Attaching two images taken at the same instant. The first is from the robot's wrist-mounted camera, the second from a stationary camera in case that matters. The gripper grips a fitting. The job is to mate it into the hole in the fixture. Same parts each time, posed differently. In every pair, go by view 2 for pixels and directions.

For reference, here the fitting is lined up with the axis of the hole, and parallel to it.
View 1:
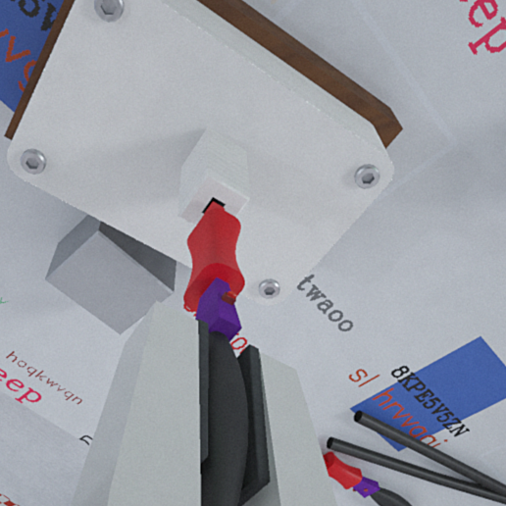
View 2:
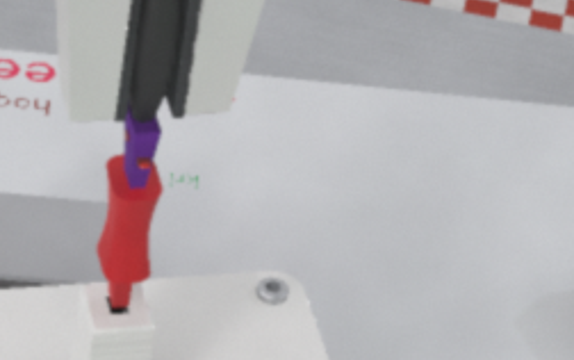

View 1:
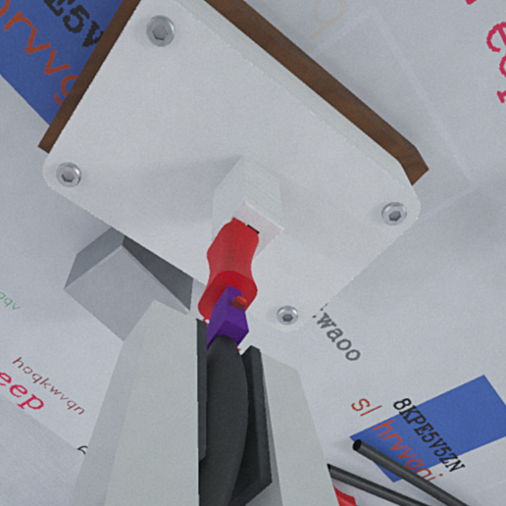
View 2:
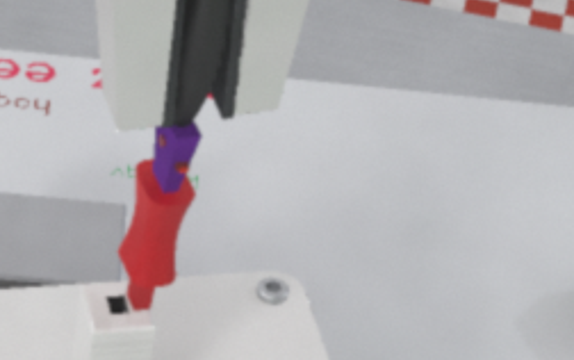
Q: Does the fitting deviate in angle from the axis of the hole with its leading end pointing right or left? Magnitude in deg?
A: Left, 3.4°
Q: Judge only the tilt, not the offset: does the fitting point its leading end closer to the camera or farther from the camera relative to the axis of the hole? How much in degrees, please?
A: Closer, 0.8°
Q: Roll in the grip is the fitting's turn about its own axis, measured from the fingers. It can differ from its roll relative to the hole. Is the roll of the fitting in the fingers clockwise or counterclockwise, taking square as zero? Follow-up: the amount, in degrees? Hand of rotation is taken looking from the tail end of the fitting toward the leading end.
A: Counterclockwise, 3.9°
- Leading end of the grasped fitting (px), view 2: (138, 302)
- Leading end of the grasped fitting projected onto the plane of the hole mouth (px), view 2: (137, 303)

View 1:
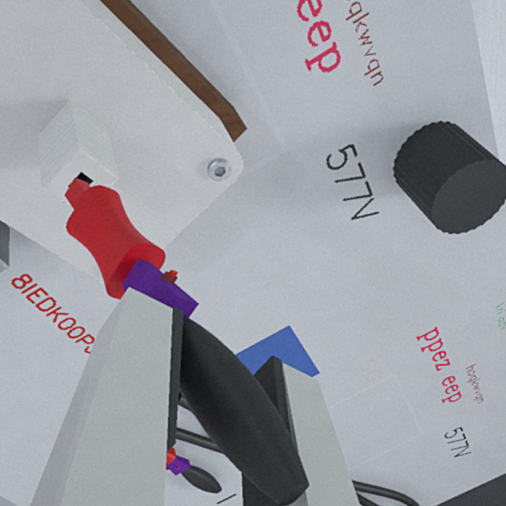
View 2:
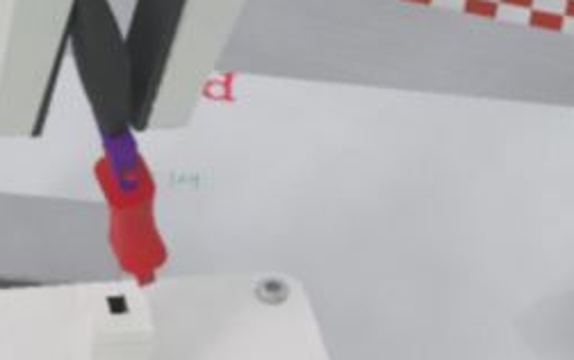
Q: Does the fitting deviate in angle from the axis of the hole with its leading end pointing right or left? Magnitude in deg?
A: Right, 10.7°
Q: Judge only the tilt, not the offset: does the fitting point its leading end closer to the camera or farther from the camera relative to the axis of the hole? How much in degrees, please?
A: Farther, 13.3°
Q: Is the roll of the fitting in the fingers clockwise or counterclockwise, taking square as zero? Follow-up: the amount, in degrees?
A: Clockwise, 2.9°
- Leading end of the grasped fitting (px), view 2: (143, 276)
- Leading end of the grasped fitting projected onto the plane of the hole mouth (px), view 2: (138, 310)
